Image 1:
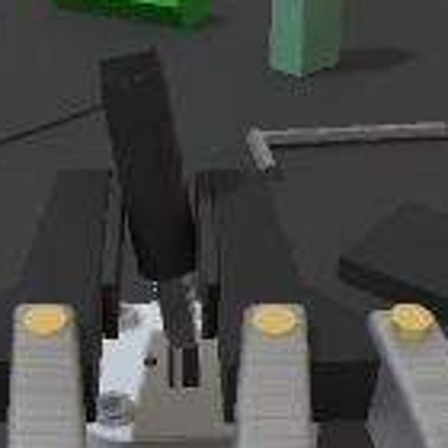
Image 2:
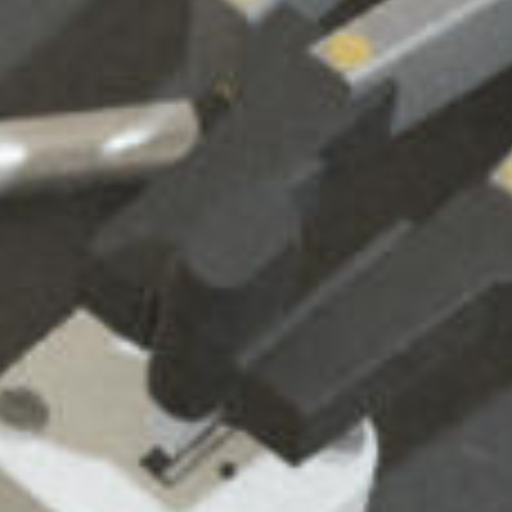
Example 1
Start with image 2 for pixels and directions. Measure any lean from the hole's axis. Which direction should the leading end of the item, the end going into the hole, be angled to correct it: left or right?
right

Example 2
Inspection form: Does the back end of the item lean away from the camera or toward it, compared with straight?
The back end leans 12° toward the camera.

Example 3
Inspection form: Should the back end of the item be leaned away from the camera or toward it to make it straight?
The back end should be leaned 12° away from the camera.
